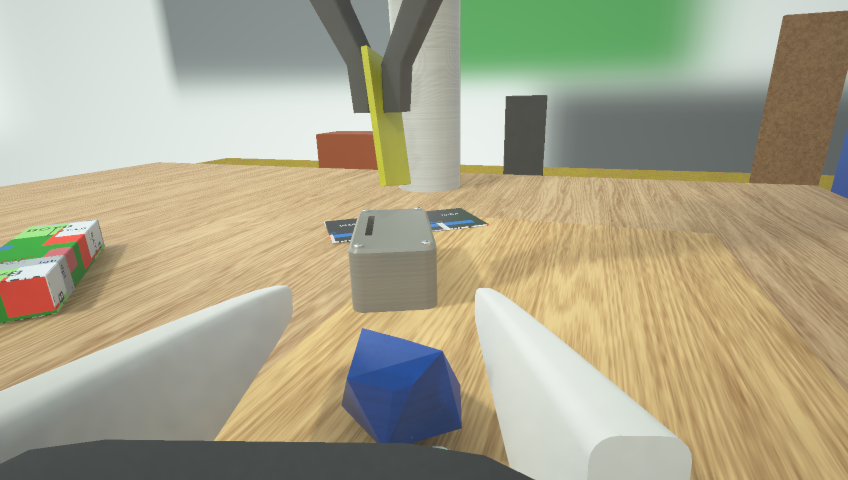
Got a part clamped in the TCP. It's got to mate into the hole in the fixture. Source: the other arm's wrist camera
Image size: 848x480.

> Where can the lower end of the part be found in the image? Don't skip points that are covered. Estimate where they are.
[397, 185]
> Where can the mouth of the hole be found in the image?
[370, 224]
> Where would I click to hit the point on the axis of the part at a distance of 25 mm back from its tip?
[390, 138]
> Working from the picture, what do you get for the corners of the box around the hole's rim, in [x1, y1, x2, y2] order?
[364, 215, 374, 235]
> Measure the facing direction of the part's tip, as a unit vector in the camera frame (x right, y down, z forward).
[0.13, 0.99, 0.11]
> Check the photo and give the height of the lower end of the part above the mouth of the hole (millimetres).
27.0
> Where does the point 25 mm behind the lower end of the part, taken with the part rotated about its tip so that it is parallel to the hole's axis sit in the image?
[395, 138]
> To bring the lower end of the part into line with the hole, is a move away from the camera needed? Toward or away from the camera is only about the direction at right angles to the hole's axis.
yes
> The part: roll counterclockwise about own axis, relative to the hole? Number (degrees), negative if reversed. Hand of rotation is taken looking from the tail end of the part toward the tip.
-19
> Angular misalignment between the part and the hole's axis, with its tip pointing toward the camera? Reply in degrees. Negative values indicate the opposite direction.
12
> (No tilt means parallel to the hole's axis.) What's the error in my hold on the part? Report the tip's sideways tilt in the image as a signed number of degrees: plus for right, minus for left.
5°
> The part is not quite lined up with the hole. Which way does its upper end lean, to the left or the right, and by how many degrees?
To the left, 5°
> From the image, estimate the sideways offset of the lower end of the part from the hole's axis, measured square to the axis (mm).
25.3
